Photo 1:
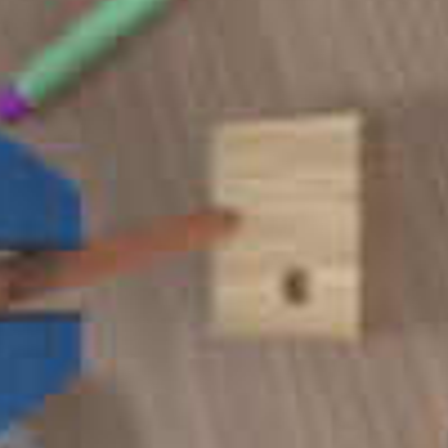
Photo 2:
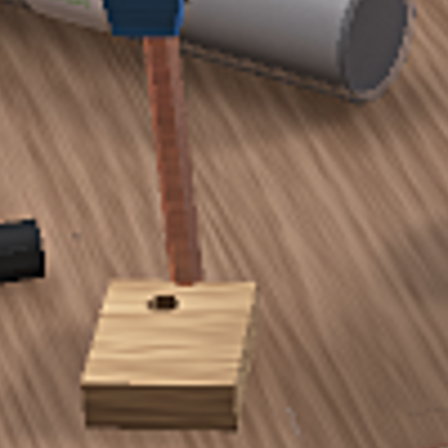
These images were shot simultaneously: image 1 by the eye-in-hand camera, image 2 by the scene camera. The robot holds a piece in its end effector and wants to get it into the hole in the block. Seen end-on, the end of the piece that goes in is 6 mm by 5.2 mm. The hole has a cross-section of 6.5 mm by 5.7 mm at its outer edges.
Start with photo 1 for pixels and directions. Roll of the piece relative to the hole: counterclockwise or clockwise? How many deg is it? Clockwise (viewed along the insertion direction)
Can't tell exactly from this view: somewhere between 11° clockwise and 21° counterclockwise. I'd look again from closer, or from another side.
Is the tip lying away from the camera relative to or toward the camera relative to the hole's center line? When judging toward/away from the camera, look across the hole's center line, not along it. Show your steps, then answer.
Photo 1: tip at [226, 221], hole at [297, 286]
Photo 2: tip at [187, 281], hole at [162, 304]
Let g be the gap along the axis, d the offset away from photo 1's camera, and s the offset downward in photo 1
s ≈ -10.1 mm
In photo 1 it looks 10.8 mm out along the axis: 0.49 g + 0.87 d + 0.04 s = 10.8
In photo 2 it looks 3.6 mm out along the axis: 0.86 g - 0.11 d + 0.49 s = 3.6
Solving: g = 10.8 mm, d = 6.8 mm
Answer: Away
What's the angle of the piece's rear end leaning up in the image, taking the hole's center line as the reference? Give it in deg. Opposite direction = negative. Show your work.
Tip at [226, 221]
50 mm back along its center line: [35, 273]
If it were straight, that would be at [12, 207]
The difference has a component of 65.3 px down in the image
At about 7.86 px/mm, that's 65.3 / 7.86 = 8.3 mm
Its rear end leans asin(8.3 / 50) = 10° that way, so its tip points up in the image
Answer: -10
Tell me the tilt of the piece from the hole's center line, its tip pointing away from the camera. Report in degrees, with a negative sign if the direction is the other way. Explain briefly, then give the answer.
If it were straight, the piece would be seen about 33° from end-on
It's seen about 30° from end-on
Its rear end leans 33 - 30 = 3° toward the camera, so its tip points away from the camera
Answer: 3
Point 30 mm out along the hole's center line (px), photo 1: [191, 287]
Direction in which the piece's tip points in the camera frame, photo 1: [0.61, -0.18, 0.78]
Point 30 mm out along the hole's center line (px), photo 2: [151, 153]
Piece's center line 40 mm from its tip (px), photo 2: [162, 55]
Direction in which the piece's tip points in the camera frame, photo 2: [0.08, 0.86, 0.50]
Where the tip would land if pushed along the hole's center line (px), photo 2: [190, 334]
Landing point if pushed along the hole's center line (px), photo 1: [262, 223]
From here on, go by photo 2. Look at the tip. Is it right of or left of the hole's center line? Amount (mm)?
Right, 4.6 mm
